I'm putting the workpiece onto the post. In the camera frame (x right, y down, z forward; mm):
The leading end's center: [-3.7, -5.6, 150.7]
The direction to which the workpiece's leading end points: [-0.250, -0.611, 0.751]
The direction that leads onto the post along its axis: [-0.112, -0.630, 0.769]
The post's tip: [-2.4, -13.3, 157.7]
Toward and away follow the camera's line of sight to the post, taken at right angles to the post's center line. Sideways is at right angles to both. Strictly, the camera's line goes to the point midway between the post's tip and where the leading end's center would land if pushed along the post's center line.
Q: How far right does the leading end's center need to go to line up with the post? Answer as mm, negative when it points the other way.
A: 2.7
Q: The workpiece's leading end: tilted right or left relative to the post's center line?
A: left
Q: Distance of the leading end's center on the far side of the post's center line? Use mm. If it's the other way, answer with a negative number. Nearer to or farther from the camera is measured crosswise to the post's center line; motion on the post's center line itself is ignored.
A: 1.2
